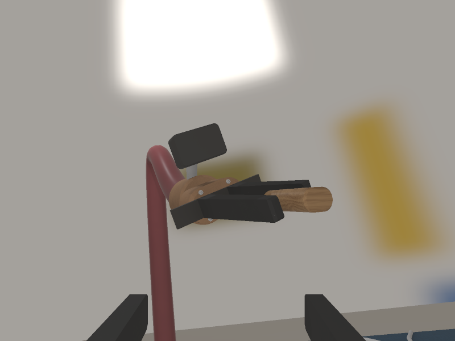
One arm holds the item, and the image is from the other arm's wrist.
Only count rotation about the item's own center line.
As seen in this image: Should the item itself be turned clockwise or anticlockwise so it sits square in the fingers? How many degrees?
Anticlockwise, 19°
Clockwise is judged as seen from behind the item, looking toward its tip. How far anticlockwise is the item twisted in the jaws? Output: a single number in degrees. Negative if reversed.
19
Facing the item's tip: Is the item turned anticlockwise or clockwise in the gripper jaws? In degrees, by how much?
Clockwise, 19°
